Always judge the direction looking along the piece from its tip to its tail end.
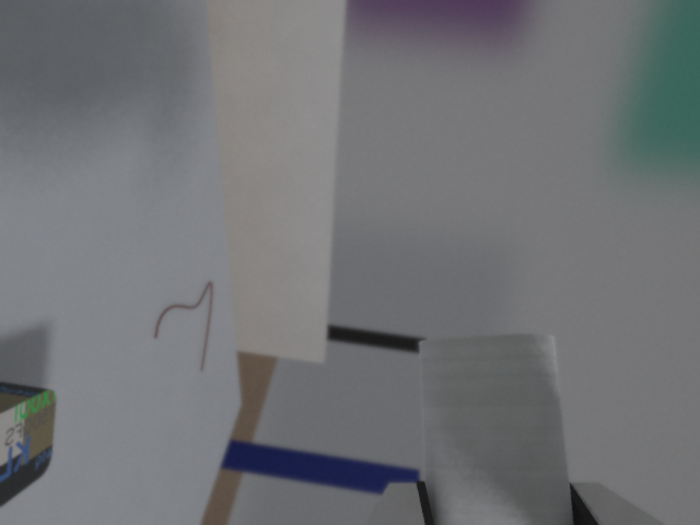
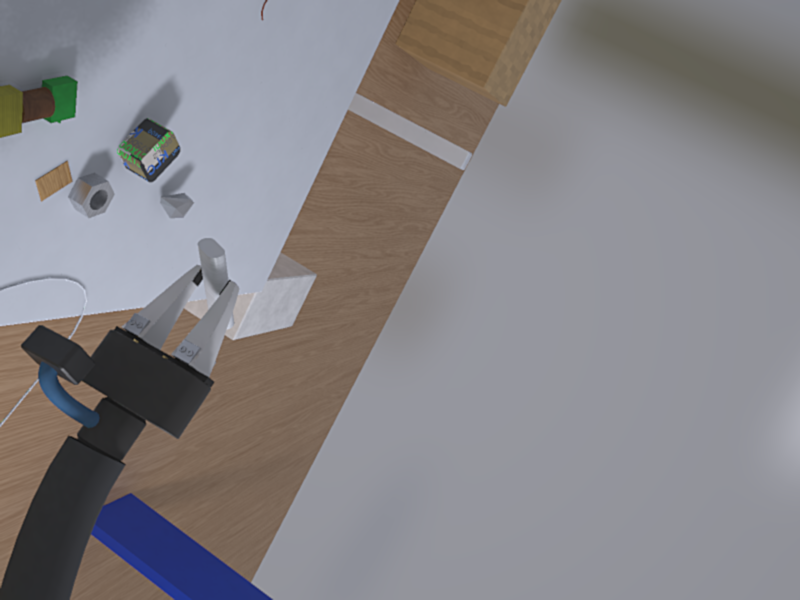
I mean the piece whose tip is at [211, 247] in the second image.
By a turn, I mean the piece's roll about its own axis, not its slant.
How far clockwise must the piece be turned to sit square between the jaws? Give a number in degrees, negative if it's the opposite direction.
-18
